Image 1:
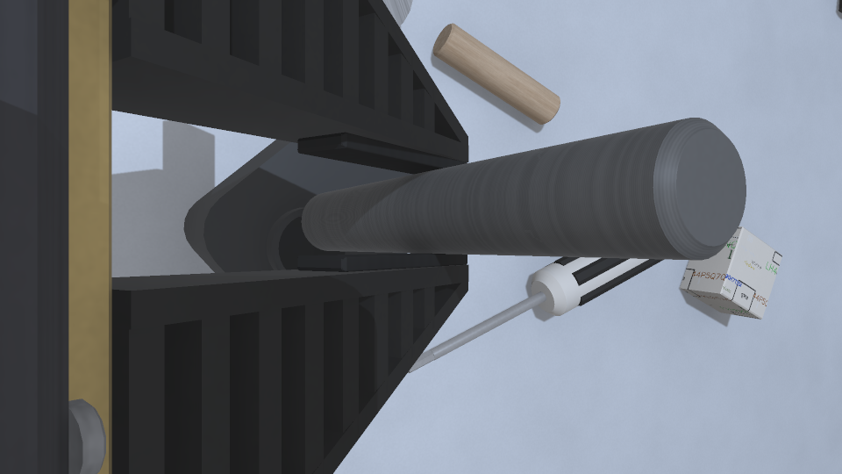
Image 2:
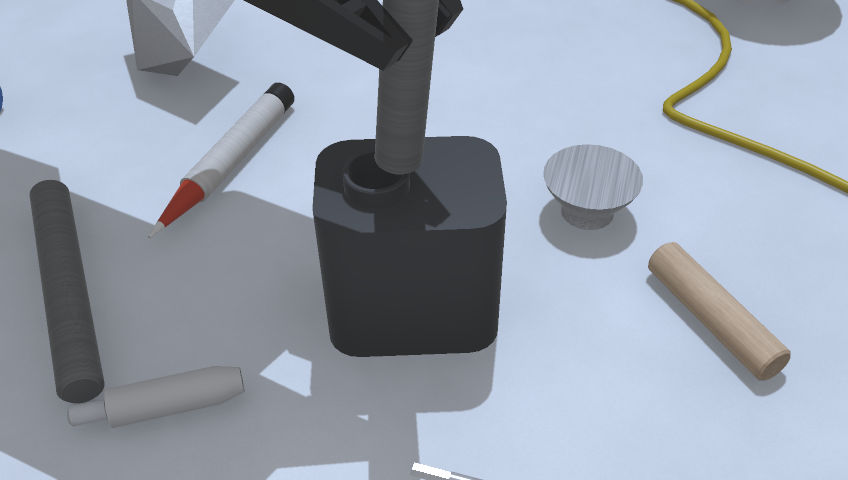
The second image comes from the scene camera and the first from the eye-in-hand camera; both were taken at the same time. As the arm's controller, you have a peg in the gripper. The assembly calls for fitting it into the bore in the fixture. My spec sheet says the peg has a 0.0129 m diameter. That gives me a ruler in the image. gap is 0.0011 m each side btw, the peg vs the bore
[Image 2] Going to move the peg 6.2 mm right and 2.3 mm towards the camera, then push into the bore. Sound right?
Not yet. That move goes the wrong way. Tilt the peg's back end 5 deg left, pivoting on its tip. Shift the peg 6.2 mm left and 2.3 mm towards the camera. Then push it straight in.
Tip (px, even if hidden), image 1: [327, 221]
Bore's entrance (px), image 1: [312, 248]
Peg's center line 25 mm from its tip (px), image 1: [378, 217]
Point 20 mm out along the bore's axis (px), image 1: [342, 253]
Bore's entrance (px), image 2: [375, 170]
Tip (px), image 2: [398, 161]
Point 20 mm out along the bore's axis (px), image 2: [371, 110]
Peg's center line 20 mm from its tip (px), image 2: [402, 102]
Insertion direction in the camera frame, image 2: [0.01, 0.71, 0.71]
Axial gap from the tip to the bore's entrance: 0.6 mm
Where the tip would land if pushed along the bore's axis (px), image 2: [398, 163]
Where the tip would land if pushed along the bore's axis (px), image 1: [326, 221]
